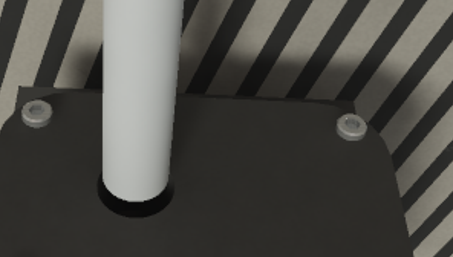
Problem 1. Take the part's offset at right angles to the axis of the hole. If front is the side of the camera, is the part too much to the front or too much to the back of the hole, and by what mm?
Too much to the back, 0.7 mm.

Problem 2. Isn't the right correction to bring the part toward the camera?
Yes

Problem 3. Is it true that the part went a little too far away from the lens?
Yes
